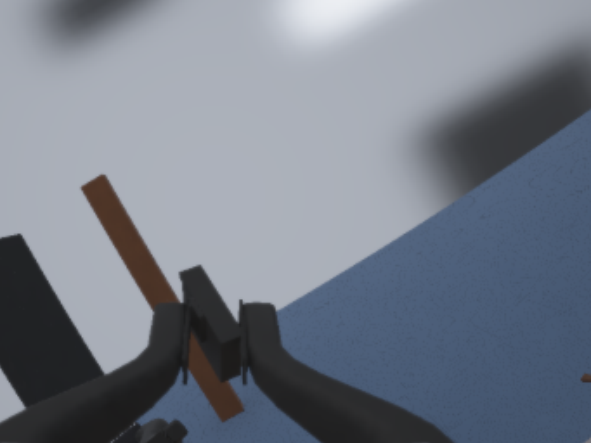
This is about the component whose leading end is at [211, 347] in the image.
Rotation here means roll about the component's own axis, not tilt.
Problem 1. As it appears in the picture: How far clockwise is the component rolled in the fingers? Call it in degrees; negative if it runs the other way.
-25.6

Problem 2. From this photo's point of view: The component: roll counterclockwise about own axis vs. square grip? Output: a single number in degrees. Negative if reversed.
25.6

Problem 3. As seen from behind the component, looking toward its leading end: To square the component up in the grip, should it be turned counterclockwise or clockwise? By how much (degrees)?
Clockwise, 25.6°
